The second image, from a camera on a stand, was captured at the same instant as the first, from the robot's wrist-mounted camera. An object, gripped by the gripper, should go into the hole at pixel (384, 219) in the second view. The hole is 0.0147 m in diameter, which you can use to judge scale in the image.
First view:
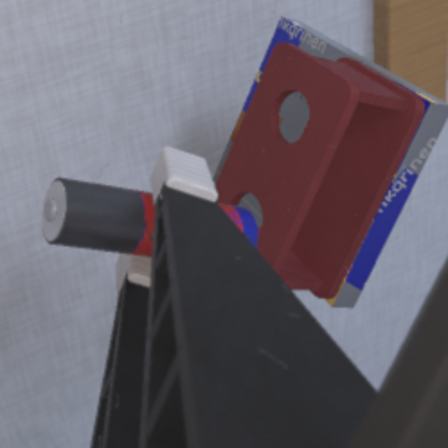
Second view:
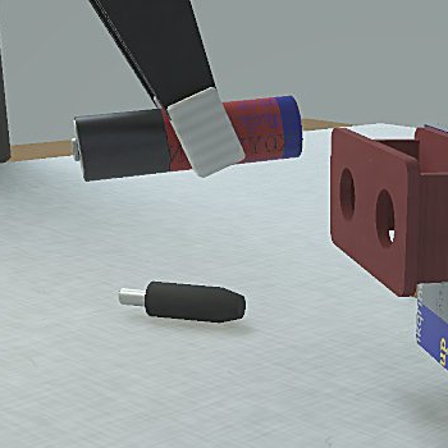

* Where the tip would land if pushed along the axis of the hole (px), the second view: (377, 125)
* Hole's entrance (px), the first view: (244, 218)
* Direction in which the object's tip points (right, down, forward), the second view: [0.95, -0.17, 0.27]
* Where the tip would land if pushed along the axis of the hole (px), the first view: (302, 242)
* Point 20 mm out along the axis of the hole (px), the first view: (187, 212)
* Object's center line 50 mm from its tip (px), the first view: (53, 210)
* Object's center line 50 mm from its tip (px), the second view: (78, 149)
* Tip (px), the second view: (296, 126)
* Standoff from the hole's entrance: 20.2 mm
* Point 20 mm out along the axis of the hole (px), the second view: (304, 222)
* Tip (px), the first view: (241, 237)
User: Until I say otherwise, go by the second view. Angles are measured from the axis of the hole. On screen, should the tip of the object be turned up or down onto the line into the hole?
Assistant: down
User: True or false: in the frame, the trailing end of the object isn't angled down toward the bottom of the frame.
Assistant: False
